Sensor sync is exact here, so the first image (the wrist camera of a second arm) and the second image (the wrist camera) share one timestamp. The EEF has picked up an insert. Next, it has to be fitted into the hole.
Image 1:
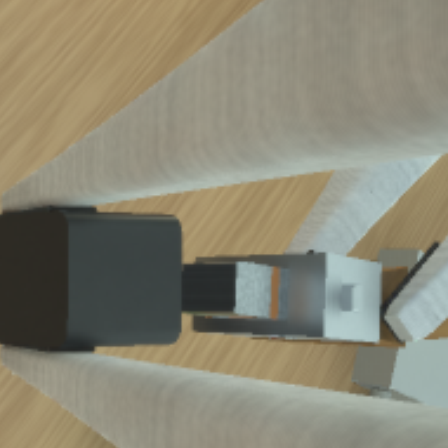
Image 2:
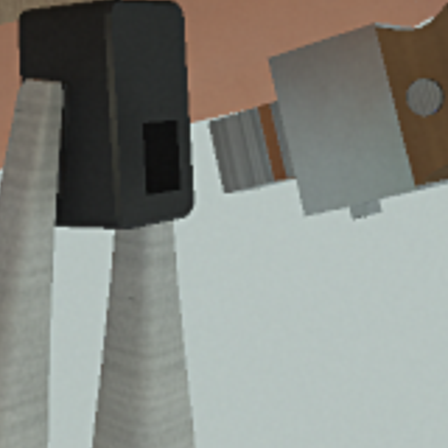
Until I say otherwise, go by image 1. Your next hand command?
Swing the insert's tail end 5 deg toward the top of the picture and 12 deg toward the viewer, pivoting on its tip. Then push it straight in.
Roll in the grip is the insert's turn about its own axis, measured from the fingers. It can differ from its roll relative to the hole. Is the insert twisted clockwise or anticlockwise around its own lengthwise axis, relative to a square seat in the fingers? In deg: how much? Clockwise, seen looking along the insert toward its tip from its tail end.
Clockwise, 1 deg
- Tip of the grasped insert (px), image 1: (204, 287)
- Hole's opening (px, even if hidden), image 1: (135, 287)
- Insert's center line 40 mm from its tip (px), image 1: (352, 307)
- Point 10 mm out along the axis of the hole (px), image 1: (193, 287)
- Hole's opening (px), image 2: (162, 156)
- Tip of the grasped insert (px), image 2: (229, 156)
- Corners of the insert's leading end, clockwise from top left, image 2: (208, 123), (235, 122), (250, 188), (223, 192)
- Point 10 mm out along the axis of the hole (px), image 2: (218, 156)
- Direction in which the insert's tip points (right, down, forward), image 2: [-0.83, 0.28, 0.49]
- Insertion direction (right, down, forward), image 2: [-0.81, 0.06, 0.58]
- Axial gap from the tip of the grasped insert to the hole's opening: 11.9 mm
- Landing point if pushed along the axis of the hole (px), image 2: (162, 157)
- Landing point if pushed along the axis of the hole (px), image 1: (135, 287)
